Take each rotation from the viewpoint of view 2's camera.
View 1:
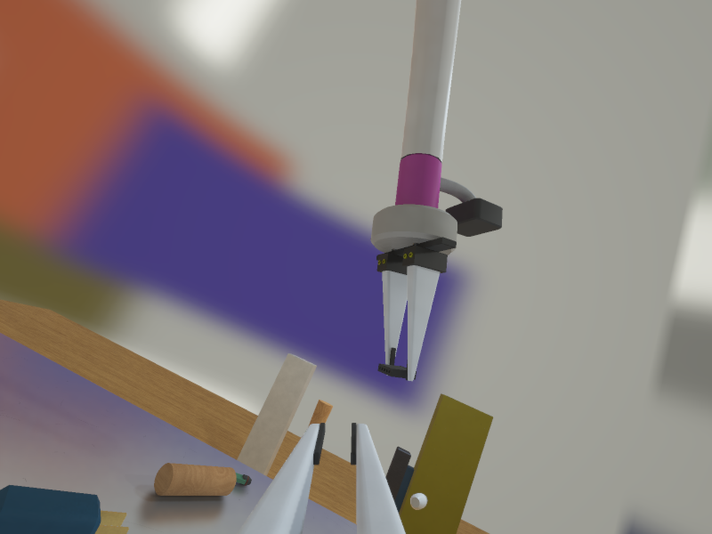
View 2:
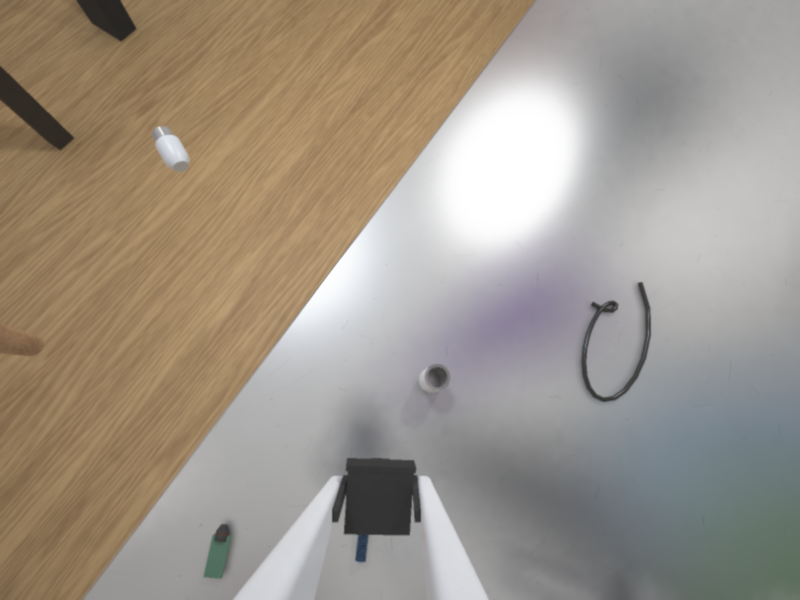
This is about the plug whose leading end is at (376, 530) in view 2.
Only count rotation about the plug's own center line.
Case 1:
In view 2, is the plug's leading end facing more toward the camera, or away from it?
away

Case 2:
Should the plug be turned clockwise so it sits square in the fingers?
yes

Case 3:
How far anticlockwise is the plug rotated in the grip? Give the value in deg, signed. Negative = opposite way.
5
